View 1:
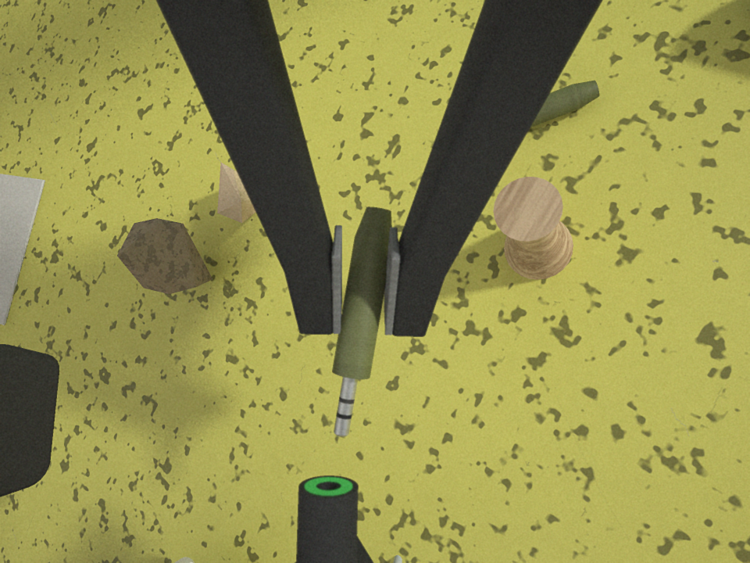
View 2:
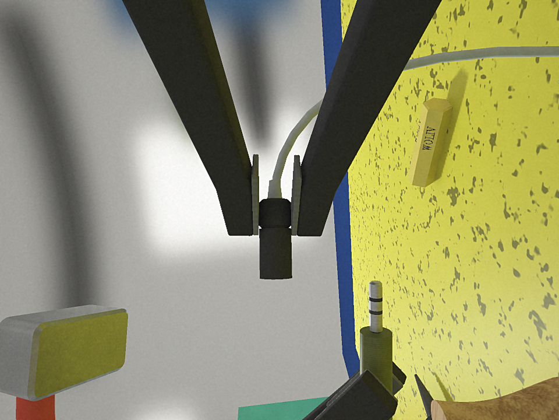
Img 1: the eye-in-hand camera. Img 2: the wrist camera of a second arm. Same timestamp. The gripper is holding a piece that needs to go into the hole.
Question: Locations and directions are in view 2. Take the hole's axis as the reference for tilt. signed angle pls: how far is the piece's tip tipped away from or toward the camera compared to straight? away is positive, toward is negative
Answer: -9°
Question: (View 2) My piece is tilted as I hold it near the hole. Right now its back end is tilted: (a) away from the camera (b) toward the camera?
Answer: a
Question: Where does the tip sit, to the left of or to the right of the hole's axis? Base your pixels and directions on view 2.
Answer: Right
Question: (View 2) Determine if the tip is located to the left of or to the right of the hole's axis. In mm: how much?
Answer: Right, 28.6 mm
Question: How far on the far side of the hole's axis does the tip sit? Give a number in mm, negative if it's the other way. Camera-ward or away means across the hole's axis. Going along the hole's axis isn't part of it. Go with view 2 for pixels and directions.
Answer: -8.2
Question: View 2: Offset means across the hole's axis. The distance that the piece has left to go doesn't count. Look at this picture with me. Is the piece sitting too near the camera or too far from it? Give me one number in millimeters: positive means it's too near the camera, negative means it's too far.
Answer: +8.2 mm
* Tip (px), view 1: [340, 435]
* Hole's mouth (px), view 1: [328, 486]
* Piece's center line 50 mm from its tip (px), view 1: [377, 216]
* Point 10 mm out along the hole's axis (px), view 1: [330, 425]
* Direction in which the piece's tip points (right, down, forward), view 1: [-0.17, 0.99, 0.02]
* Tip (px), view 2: [375, 281]
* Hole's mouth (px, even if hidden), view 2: [275, 278]
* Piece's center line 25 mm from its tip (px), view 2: [375, 370]
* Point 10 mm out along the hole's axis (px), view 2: [276, 311]
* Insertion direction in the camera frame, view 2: [-0.01, -1.00, 0.10]
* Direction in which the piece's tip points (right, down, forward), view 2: [-0.02, -1.00, -0.06]
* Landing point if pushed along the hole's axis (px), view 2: [375, 280]
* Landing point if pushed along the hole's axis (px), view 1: [340, 436]
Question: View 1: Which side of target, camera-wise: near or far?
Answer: Far.
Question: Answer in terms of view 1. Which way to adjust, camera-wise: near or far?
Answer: Near.
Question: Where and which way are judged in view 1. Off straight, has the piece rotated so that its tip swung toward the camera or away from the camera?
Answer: Away from the camera
